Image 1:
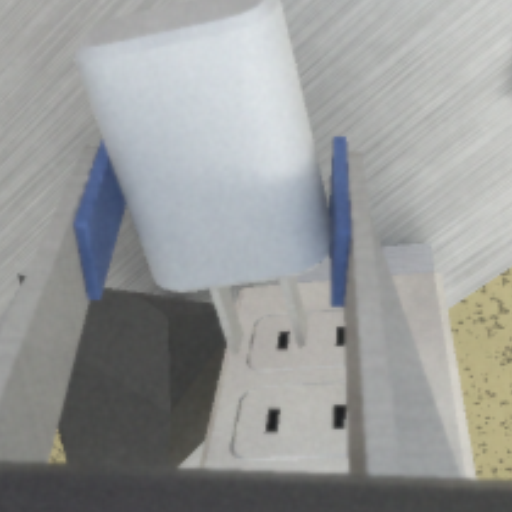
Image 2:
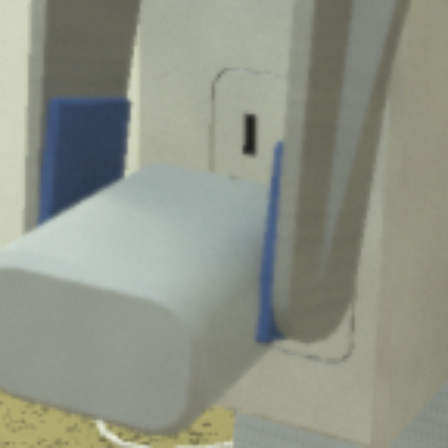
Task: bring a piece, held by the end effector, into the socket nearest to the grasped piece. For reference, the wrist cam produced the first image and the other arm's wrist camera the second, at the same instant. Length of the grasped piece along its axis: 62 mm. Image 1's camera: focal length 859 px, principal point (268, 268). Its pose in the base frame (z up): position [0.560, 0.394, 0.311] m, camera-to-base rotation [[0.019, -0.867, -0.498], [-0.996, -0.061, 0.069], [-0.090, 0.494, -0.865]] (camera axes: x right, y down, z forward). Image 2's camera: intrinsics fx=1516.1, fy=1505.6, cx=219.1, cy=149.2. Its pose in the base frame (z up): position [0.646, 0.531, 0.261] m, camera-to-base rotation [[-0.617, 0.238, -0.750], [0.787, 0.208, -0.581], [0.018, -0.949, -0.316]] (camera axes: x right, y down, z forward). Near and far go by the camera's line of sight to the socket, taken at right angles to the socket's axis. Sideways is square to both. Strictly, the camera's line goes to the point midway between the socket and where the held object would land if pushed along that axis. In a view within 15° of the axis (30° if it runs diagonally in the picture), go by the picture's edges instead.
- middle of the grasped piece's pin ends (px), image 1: (270, 341)
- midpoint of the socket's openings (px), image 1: (305, 418)
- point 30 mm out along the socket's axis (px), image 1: (283, 282)
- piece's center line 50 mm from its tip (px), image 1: (195, 91)
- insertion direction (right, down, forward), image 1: [0.15, 0.87, 0.48]
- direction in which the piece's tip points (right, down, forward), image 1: [0.24, 0.84, 0.50]
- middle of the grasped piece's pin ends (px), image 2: (271, 202)
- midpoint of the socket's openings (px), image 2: (284, 141)
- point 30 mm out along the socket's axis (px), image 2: (194, 195)
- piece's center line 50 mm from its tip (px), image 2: (124, 312)
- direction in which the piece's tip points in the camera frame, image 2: [0.40, -0.25, 0.88]
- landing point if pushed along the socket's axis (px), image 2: (311, 175)
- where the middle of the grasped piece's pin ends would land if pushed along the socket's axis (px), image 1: (281, 403)

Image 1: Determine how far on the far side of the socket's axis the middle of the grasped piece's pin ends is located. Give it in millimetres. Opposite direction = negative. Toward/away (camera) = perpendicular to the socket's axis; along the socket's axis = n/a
6

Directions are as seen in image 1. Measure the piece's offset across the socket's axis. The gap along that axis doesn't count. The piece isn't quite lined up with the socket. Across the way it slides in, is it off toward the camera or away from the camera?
away

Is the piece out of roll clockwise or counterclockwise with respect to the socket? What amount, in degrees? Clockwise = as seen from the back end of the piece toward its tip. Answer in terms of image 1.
clockwise, 2°

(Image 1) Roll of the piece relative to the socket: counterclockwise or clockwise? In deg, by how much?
clockwise, 2°

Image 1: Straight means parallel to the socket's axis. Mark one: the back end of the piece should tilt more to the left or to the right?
right

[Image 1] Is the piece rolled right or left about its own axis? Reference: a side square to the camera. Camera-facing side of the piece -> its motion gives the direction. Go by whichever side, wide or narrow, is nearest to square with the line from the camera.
left

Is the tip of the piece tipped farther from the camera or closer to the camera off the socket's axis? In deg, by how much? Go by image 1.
farther, 1°

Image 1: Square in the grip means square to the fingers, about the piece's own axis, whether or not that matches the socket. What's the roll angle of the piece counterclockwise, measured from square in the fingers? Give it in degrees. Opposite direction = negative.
-5

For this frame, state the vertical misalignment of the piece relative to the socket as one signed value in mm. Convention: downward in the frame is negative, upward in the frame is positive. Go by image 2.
-7 mm
